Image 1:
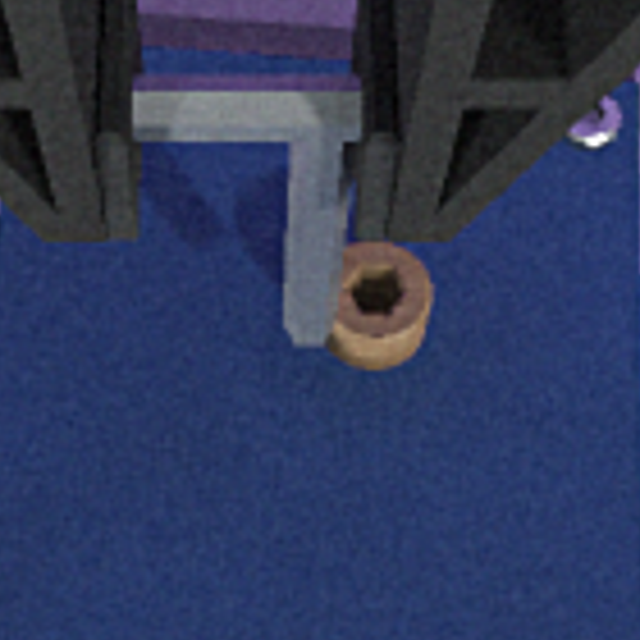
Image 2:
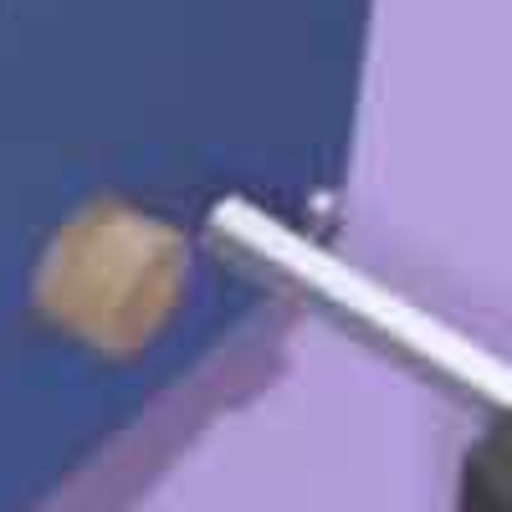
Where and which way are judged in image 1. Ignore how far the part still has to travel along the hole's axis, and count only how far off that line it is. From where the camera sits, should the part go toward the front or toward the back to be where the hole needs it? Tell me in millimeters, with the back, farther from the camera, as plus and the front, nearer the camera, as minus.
+4.8 mm

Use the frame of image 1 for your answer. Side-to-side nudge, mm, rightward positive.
5.4 mm
